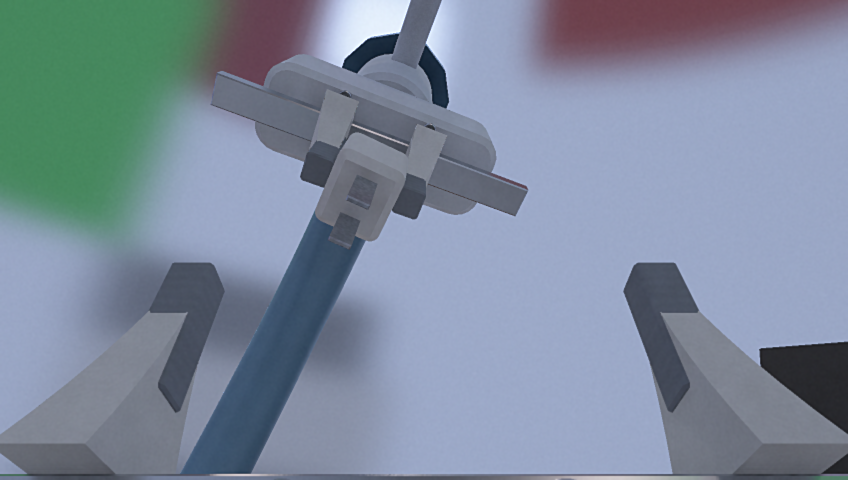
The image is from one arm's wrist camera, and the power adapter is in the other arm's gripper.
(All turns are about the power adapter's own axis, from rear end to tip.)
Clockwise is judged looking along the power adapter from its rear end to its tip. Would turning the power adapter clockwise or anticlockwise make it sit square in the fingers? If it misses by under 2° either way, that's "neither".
clockwise
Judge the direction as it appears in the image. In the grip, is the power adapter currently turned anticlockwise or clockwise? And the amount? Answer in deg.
clockwise, 5°
